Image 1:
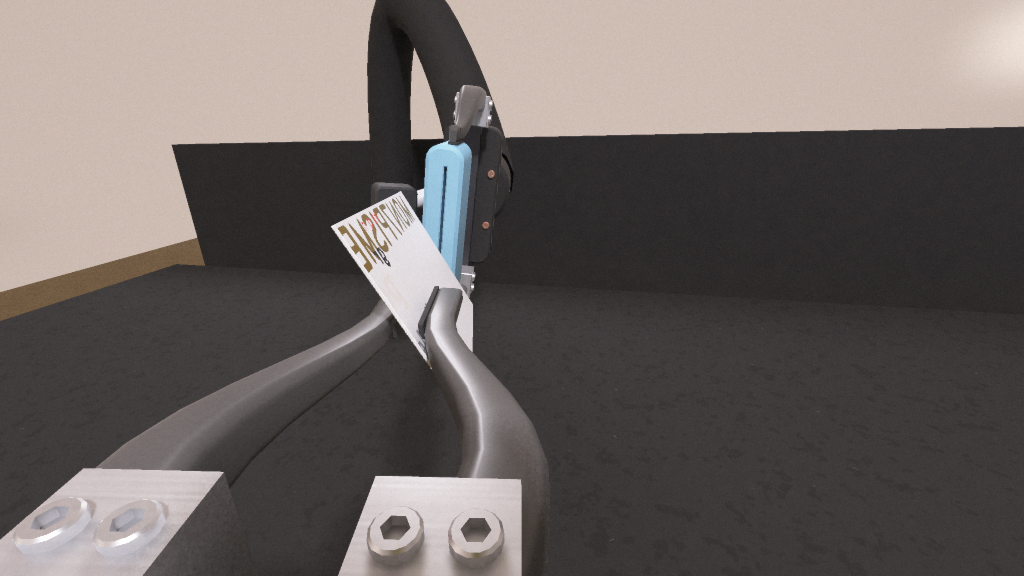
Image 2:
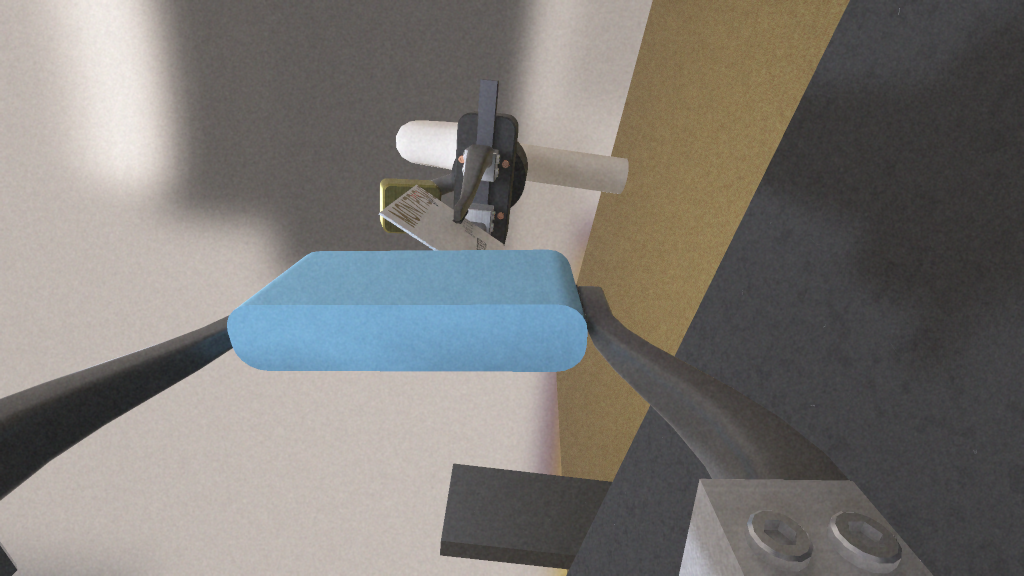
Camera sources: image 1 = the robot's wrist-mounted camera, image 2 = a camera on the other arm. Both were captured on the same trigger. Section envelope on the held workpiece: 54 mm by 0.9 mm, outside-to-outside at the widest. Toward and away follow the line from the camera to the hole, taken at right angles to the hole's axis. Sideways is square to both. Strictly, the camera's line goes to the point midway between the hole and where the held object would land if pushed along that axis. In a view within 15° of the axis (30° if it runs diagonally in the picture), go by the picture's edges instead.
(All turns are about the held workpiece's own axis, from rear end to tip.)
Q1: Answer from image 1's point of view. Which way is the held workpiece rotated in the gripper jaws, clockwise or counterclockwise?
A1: Counterclockwise
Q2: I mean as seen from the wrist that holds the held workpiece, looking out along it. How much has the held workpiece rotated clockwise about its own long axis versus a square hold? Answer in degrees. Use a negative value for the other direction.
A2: -30
